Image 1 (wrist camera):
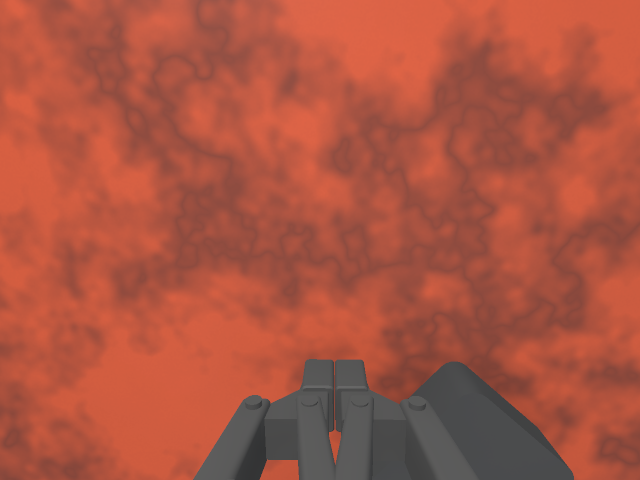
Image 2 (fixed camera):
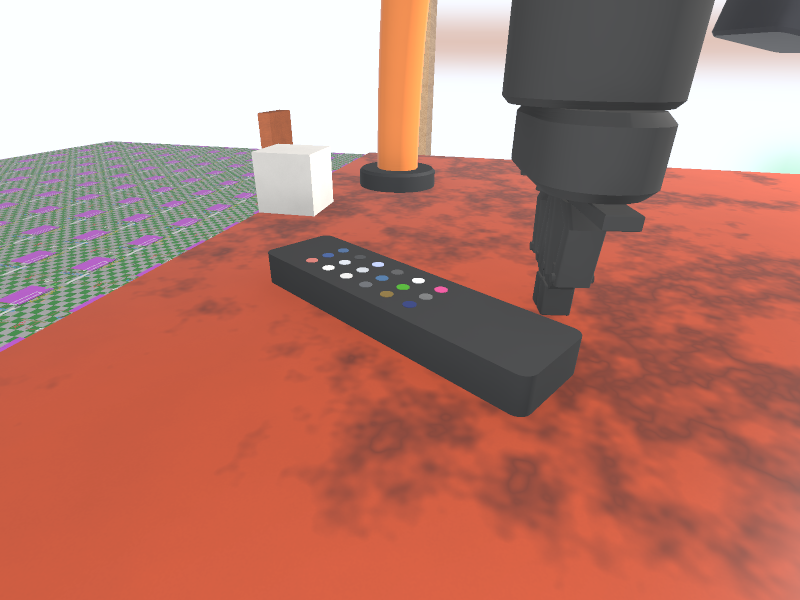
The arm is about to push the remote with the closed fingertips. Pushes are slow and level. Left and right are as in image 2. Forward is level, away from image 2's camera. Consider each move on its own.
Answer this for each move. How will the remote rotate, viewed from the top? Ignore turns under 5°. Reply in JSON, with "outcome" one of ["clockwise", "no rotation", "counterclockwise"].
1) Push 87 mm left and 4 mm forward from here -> {"outcome": "clockwise"}
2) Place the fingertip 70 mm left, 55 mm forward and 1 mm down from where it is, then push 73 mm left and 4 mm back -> {"outcome": "counterclockwise"}
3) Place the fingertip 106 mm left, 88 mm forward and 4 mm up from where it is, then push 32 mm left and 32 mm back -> {"outcome": "counterclockwise"}
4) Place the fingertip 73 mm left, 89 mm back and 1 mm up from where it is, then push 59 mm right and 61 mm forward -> {"outcome": "counterclockwise"}
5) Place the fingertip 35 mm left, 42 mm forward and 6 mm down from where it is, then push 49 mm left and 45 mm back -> {"outcome": "clockwise"}
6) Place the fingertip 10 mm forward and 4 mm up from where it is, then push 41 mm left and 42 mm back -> {"outcome": "clockwise"}
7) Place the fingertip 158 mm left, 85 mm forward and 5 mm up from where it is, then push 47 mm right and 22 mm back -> {"outcome": "clockwise"}
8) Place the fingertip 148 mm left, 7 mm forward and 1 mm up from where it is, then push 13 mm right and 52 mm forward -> {"outcome": "clockwise"}
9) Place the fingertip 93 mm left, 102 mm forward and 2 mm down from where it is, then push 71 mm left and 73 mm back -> {"outcome": "counterclockwise"}
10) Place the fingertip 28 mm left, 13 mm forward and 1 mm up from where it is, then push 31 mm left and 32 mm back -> {"outcome": "clockwise"}
